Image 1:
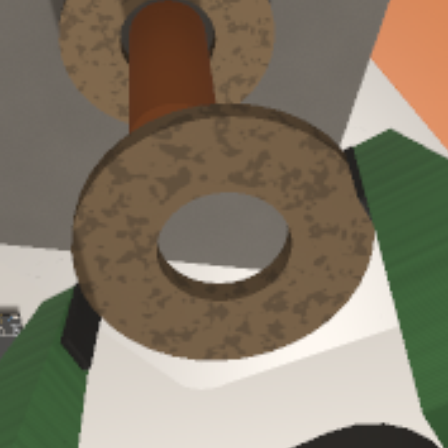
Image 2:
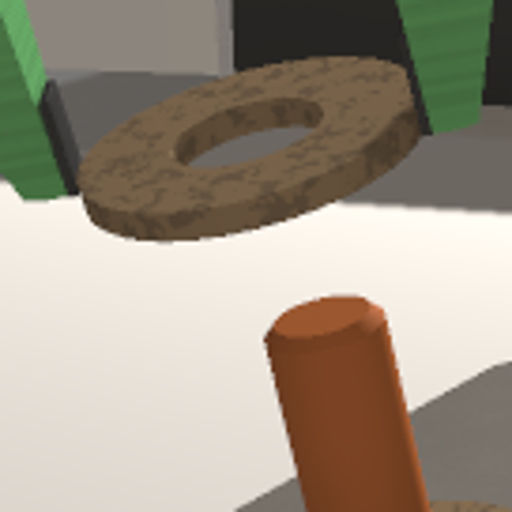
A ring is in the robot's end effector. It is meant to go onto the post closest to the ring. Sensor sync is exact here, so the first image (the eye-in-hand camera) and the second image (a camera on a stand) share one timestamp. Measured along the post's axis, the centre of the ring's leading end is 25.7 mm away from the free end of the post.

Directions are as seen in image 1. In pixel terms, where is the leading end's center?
(222, 231)
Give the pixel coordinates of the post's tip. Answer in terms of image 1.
(175, 147)
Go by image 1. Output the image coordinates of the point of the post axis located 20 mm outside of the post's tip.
(179, 208)
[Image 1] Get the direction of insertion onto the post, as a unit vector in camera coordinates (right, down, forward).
[-0.09, -0.52, 0.85]
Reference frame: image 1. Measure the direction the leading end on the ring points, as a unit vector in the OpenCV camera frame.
[-0.08, -0.47, 0.88]
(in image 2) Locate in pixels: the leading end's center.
(254, 161)
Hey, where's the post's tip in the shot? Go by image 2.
(321, 315)
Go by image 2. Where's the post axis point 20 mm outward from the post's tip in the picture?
(294, 200)
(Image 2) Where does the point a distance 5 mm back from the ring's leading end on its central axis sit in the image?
(246, 132)
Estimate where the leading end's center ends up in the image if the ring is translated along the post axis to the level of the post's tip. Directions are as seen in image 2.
(290, 308)
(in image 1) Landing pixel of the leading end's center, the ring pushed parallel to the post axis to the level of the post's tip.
(212, 152)
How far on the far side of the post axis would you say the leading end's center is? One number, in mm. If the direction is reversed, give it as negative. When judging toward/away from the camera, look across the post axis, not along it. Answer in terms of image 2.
6.4
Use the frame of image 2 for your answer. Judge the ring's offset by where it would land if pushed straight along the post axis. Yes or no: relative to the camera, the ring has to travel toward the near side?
Yes
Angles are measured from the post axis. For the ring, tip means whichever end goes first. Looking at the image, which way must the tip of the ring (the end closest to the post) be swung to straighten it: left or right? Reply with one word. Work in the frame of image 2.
left
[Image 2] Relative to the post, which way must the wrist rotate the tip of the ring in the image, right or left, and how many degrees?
Left, 2 degrees
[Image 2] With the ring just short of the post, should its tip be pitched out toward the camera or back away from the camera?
Out toward the camera
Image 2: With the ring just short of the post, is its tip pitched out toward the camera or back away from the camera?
Back away from the camera
